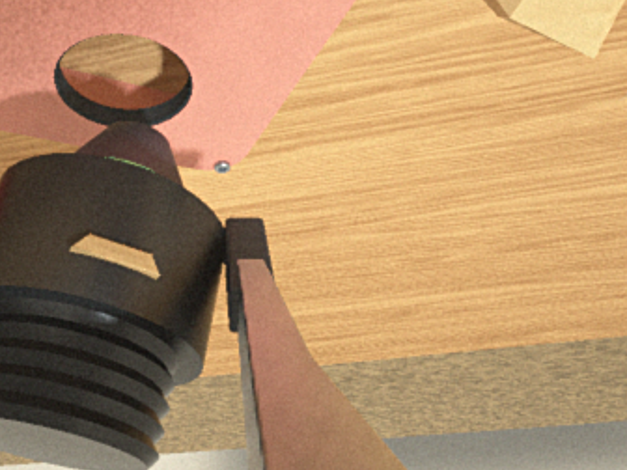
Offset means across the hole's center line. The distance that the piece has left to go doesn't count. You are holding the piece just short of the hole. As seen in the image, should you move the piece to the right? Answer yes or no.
No
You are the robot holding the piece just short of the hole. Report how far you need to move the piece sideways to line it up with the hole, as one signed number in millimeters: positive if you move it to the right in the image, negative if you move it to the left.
-4.5 mm
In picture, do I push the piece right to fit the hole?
No
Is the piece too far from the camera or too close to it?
Too far from the camera, by 6.1 mm.
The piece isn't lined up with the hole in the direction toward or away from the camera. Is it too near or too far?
Too far
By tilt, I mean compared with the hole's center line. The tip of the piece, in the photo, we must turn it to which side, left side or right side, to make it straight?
left
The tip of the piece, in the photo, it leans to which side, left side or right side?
right
